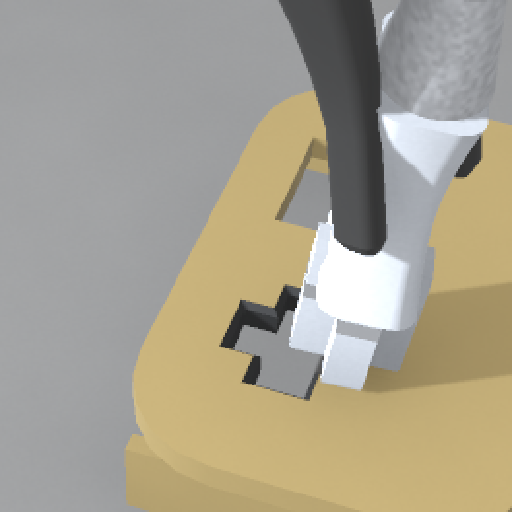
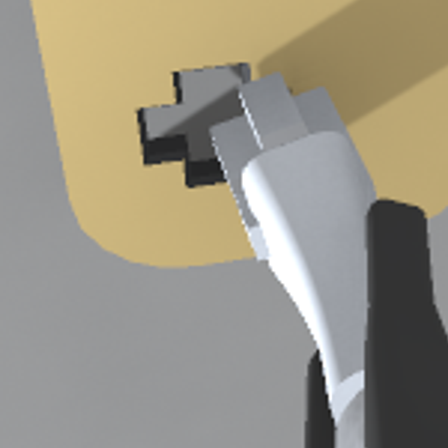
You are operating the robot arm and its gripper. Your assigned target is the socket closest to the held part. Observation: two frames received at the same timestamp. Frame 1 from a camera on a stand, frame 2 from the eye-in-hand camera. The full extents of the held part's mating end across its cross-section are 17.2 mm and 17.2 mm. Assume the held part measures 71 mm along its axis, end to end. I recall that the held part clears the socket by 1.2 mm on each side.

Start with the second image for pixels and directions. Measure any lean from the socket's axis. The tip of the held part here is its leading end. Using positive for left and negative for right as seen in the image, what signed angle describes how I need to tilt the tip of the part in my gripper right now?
-7°

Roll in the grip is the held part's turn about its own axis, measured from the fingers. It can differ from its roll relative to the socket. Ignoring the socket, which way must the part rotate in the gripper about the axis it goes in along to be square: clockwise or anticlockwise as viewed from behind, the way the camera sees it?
clockwise

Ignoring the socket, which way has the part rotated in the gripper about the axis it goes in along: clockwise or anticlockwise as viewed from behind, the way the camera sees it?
anticlockwise

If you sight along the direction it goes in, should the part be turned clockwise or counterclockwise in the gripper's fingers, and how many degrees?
Clockwise, 30 degrees

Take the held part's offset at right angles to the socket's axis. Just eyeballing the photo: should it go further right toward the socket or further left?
It should go further left.

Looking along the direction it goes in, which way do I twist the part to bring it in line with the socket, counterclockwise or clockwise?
Twist it 10° clockwise.
